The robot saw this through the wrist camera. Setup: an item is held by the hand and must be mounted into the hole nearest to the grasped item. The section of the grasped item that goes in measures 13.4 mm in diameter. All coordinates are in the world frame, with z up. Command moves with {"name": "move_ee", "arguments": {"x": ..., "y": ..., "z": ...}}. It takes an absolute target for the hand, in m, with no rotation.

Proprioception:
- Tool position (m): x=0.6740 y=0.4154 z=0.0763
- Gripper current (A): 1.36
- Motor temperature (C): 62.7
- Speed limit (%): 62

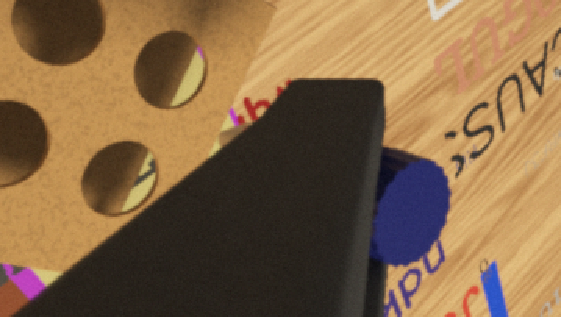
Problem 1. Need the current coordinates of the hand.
x=0.6740 y=0.4154 z=0.0763

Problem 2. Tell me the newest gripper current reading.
1.36 A

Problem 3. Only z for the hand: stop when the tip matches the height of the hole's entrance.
{"name": "move_ee", "arguments": {"x": 0.6740, "y": 0.4154, "z": 0.0536}}

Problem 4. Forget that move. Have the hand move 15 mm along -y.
{"name": "move_ee", "arguments": {"x": 0.6740, "y": 0.4004, "z": 0.0763}}
